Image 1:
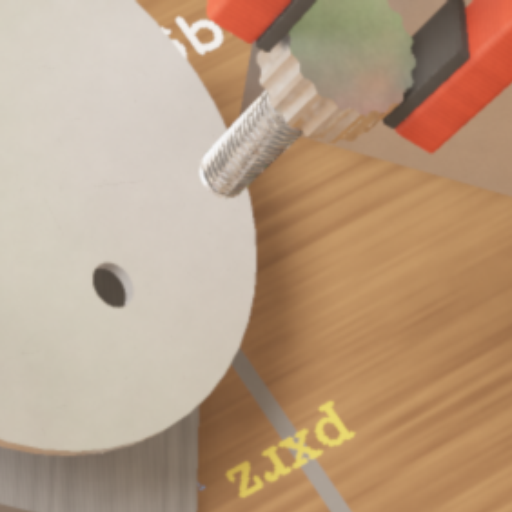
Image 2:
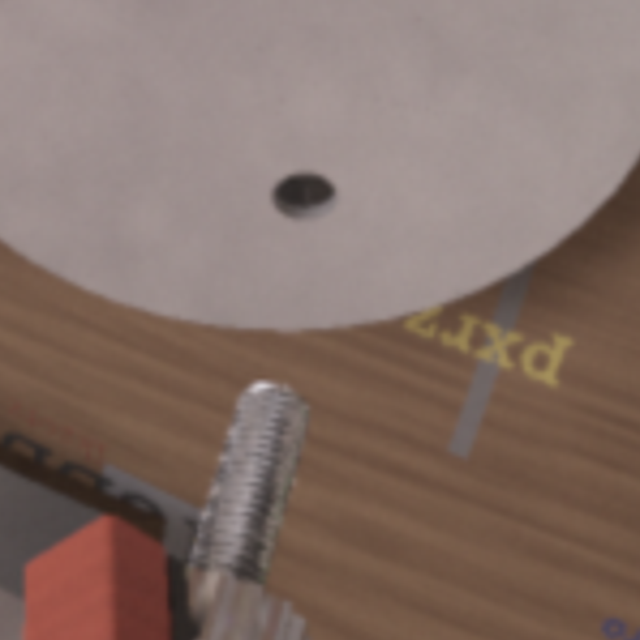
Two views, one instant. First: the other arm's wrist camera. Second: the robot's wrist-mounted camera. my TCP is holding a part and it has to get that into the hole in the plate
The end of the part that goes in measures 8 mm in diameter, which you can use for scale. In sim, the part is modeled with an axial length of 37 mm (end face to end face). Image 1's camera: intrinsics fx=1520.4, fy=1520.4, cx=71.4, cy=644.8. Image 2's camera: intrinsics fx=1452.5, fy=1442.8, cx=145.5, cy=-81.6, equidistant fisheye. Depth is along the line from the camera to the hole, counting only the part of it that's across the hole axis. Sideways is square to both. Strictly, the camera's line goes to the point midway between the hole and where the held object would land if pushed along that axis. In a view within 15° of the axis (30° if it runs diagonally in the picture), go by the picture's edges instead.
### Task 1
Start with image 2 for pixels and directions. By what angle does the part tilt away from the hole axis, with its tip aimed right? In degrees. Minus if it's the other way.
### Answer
9
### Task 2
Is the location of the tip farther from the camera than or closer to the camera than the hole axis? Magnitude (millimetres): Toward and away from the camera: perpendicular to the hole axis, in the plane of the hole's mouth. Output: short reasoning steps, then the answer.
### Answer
Image 2: tip at (274, 407), hole at (304, 197)
Image 1: tip at (221, 174), hole at (113, 285)
Let g be the gap along the axis, d the offset away from image 2's camera, and s the offset to the right in image 2
s ≈ -2.5 mm
In image 2 it looks 22.9 mm out along the axis: 0.68 g + 0.73 d + 0.01 s = 22.9
In image 1 it looks -2.9 mm across the axis (down is positive): 0.99 d + 0.13 s = -2.9
Solving: g = 36.5 mm, d = -2.6 mm
Answer: 2.6 mm closer
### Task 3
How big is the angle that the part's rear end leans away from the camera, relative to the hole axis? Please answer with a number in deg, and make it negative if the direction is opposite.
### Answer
-2
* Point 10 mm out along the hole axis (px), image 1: (145, 260)
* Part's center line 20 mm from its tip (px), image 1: (287, 108)
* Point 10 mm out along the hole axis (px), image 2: (303, 252)
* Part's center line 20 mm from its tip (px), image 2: (232, 553)
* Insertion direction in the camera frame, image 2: [0.10, -0.53, 0.84]
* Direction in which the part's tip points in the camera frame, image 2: [0.27, -0.48, 0.84]
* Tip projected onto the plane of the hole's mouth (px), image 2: (285, 181)
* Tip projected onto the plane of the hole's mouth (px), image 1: (95, 277)
